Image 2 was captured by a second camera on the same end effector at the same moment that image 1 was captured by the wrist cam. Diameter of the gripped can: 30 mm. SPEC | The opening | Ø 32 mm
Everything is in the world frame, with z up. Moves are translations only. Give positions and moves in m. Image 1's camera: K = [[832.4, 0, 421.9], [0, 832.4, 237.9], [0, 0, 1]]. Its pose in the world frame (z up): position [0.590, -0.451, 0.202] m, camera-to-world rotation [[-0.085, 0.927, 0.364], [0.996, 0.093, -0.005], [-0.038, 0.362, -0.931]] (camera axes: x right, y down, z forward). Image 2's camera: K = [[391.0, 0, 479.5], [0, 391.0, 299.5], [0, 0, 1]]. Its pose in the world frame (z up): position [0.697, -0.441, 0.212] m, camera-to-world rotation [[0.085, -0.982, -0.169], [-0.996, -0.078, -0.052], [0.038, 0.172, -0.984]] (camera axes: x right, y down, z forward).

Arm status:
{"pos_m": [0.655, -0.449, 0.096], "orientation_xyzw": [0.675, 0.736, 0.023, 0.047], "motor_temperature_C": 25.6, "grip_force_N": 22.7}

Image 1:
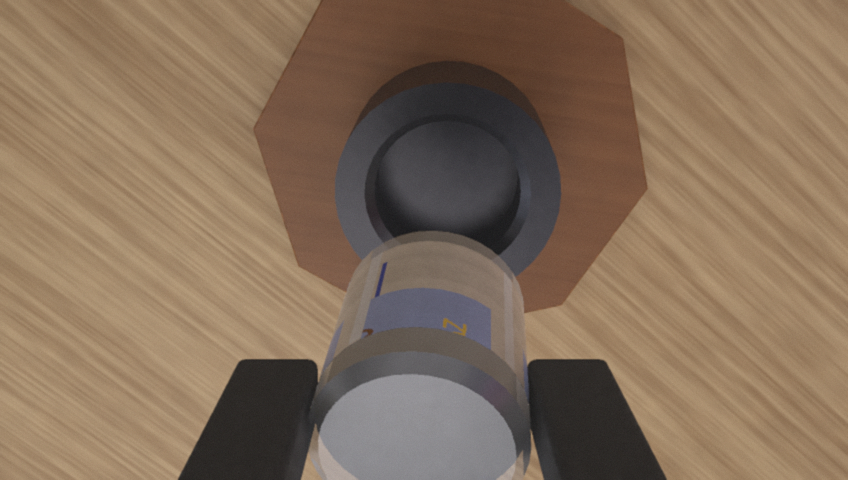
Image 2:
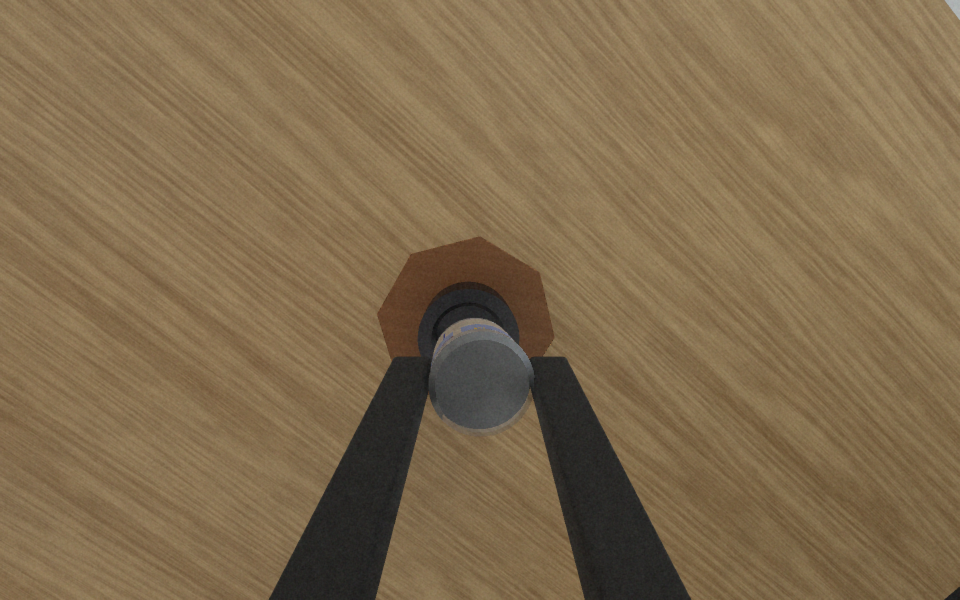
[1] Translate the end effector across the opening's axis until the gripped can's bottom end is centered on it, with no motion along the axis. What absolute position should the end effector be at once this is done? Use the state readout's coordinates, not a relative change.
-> [0.650, -0.448, 0.096]
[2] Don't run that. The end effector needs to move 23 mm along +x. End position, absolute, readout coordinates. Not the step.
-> [0.678, -0.449, 0.096]
